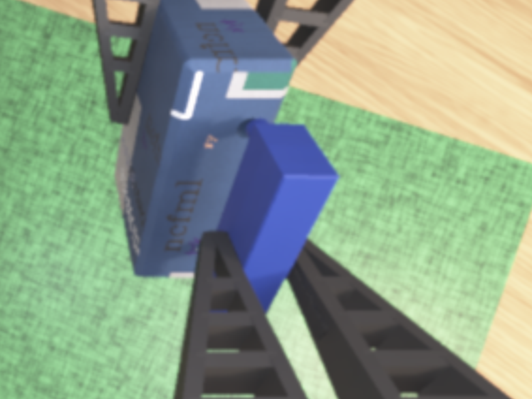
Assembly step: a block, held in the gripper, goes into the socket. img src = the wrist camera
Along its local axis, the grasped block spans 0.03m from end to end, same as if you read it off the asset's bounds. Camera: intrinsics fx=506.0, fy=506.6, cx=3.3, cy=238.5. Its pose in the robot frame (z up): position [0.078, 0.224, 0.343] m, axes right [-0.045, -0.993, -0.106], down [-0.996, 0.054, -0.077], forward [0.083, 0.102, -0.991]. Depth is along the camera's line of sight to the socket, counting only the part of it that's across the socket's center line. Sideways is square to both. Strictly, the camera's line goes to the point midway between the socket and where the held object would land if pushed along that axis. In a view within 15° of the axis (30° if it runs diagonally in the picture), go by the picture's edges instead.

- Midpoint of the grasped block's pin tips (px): (231, 195)
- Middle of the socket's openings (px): (224, 194)
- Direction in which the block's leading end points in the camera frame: [0.08, -0.68, 0.73]
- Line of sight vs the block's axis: 42°
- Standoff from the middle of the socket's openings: 4 mm
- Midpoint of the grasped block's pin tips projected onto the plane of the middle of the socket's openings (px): (227, 187)

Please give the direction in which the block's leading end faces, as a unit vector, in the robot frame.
[0.73, -0.04, -0.68]

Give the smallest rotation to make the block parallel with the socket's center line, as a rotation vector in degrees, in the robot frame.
[1, -2, 2]

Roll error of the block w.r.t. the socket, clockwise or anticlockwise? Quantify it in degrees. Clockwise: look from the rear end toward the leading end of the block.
0°

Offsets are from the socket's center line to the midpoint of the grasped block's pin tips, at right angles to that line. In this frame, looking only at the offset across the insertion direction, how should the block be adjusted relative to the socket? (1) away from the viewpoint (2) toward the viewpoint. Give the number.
1

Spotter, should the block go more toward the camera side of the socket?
No

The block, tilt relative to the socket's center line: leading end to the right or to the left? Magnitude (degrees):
Right, 1°

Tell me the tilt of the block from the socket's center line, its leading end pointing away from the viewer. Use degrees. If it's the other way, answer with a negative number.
3

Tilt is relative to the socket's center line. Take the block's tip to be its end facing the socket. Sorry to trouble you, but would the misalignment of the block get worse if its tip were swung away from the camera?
Yes

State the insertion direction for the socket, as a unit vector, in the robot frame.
[0.76, 0.00, -0.65]
